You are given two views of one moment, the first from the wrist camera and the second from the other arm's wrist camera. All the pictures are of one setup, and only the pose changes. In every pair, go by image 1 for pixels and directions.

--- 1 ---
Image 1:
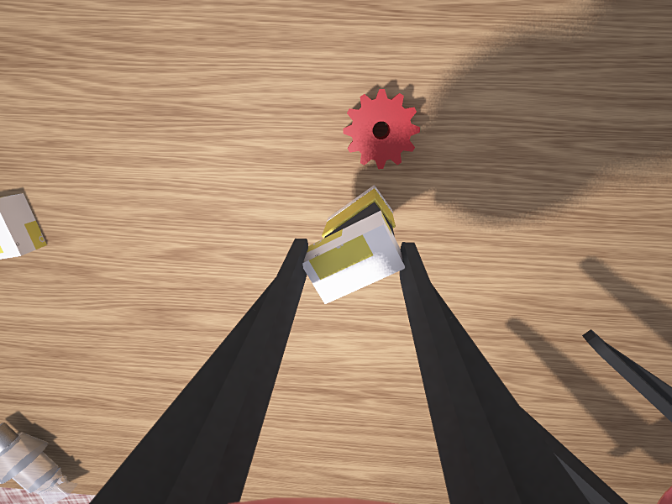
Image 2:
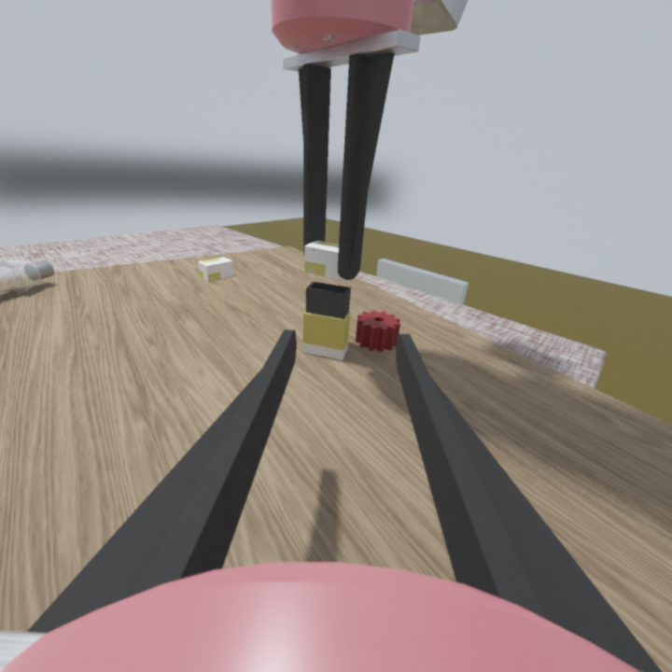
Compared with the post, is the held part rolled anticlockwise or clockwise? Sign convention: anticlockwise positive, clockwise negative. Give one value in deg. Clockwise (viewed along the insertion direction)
-8.9

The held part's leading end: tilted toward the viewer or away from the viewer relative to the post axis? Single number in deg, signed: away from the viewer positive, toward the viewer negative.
-0.8

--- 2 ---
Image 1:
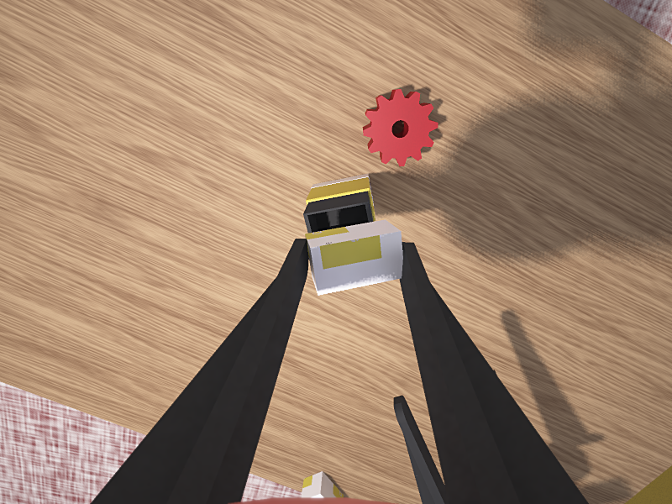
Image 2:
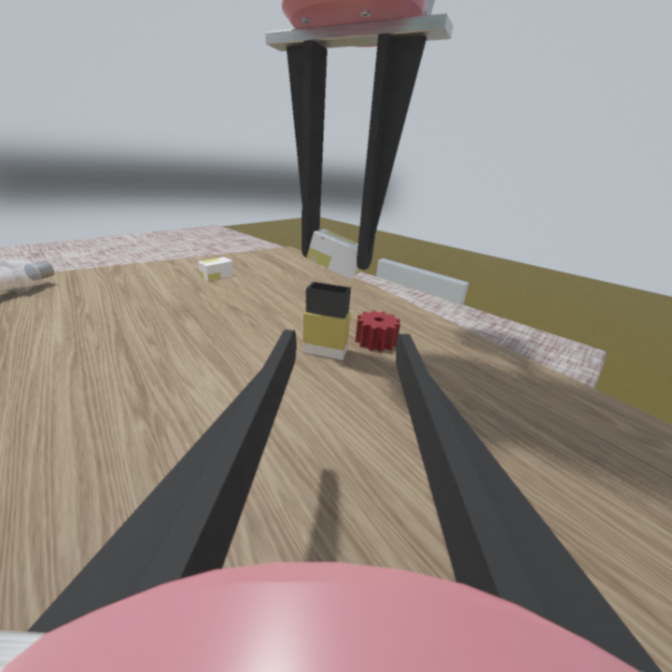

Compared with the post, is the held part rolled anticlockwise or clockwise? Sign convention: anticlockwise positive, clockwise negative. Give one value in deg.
-4.8

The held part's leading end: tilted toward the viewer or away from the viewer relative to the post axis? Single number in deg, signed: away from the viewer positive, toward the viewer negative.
+6.5

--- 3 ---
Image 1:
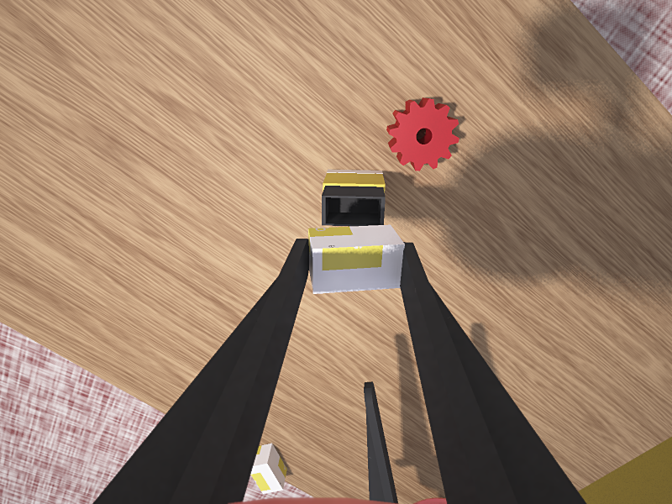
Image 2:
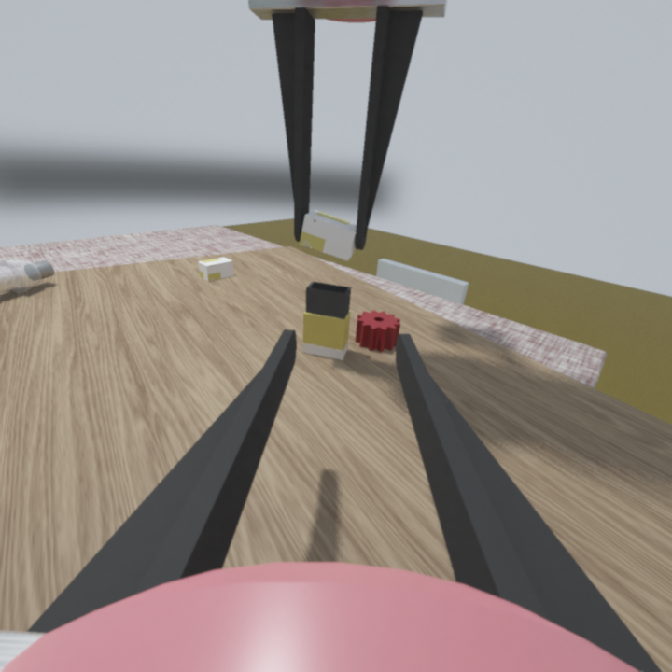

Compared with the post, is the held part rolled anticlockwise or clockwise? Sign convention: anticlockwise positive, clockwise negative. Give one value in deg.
-0.4

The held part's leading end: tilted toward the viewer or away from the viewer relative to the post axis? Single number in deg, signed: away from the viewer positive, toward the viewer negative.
-1.9

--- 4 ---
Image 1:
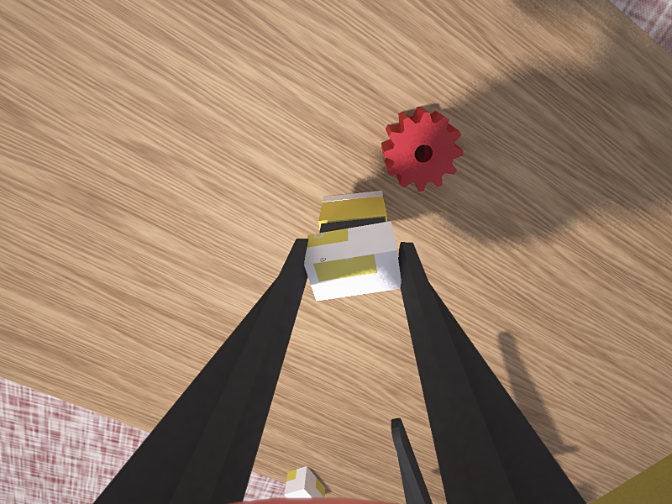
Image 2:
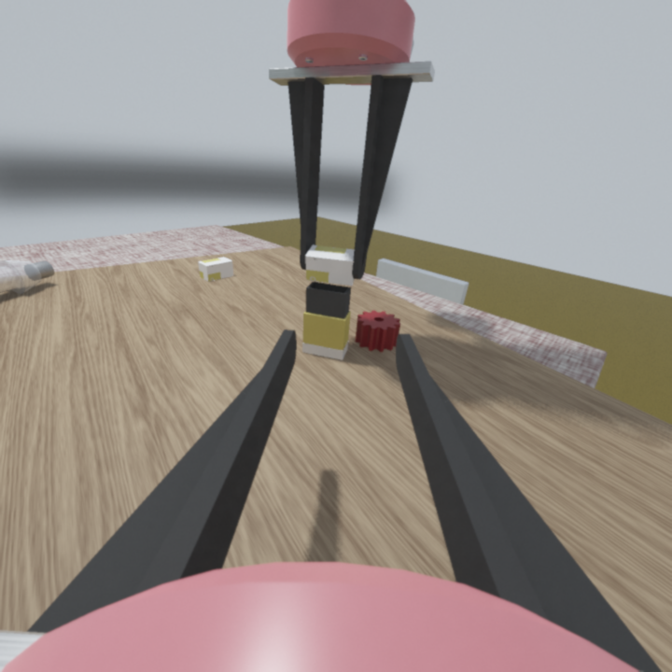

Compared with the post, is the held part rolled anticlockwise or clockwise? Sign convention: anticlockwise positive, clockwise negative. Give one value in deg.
+4.1

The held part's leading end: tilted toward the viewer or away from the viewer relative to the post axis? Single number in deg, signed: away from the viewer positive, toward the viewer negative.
-10.1

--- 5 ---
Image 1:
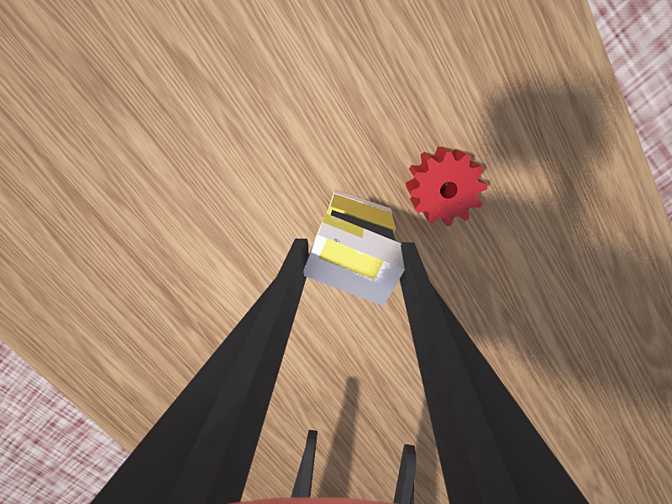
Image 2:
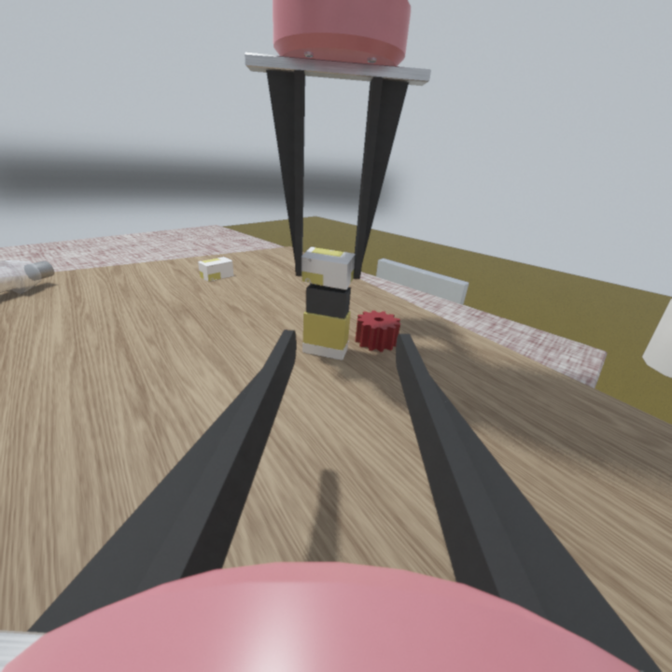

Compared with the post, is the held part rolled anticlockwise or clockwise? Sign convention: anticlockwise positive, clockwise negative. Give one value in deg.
-3.6

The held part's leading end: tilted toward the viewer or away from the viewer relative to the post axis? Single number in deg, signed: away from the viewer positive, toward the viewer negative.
-7.9
